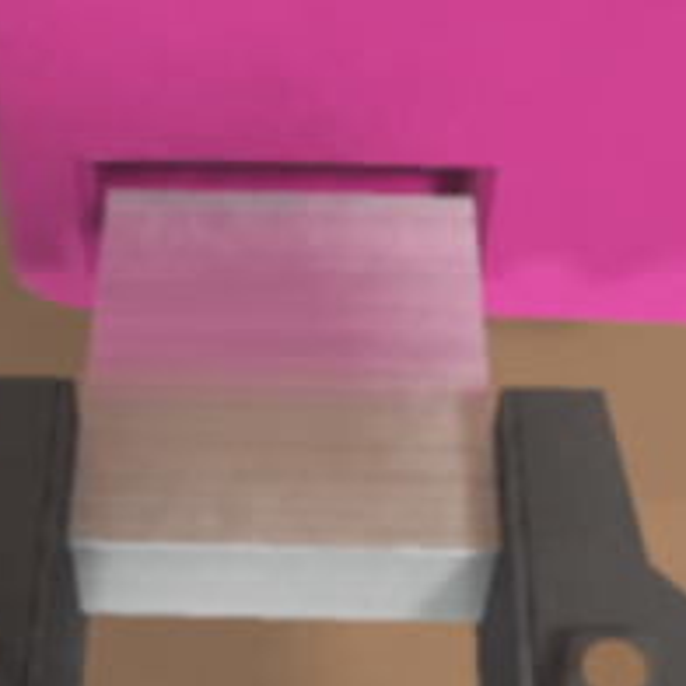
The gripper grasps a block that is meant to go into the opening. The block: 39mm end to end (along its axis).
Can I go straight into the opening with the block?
Yes. It's lined up and straight, so push it straight in.
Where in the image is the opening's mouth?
[283, 222]
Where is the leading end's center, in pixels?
[289, 230]
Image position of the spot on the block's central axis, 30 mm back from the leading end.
[284, 490]
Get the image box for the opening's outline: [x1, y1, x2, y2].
[91, 172, 477, 272]
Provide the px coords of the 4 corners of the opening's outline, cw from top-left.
[91, 172], [477, 179], [465, 272], [101, 265]
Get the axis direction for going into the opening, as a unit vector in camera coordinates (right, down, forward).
[0.04, -0.83, 0.56]
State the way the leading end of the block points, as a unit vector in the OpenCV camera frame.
[0.04, -0.83, 0.56]
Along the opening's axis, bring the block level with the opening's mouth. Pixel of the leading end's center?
[290, 222]
